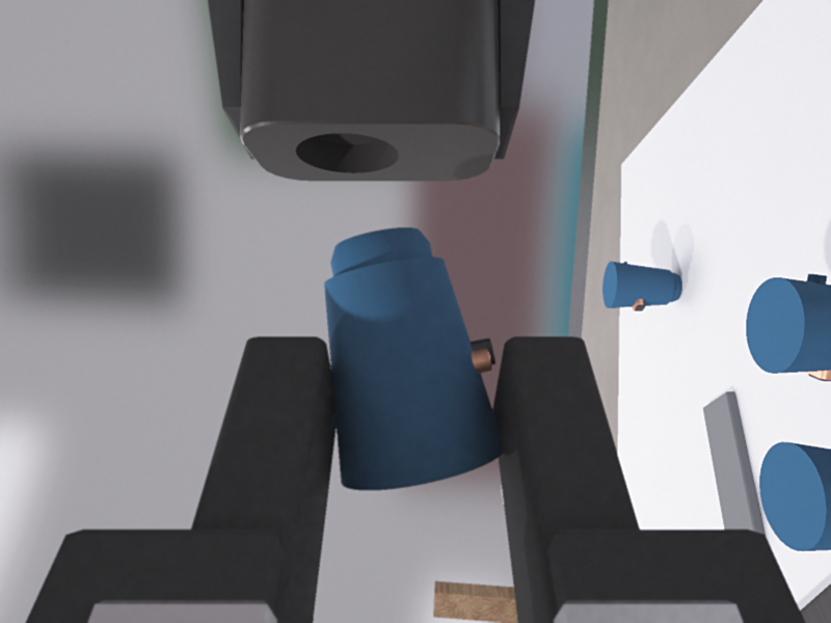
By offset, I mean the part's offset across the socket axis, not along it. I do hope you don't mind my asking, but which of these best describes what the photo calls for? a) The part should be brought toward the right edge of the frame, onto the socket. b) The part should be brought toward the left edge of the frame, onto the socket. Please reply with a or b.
b
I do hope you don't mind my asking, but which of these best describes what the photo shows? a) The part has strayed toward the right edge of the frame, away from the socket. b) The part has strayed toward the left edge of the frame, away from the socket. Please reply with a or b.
a
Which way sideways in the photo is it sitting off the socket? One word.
right
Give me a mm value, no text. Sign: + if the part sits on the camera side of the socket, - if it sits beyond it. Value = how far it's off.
2.2
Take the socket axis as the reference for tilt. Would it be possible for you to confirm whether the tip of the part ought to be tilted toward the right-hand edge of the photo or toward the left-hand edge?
It ought to be tilted toward the right-hand edge.
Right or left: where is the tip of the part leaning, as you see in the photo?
left
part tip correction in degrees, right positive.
12
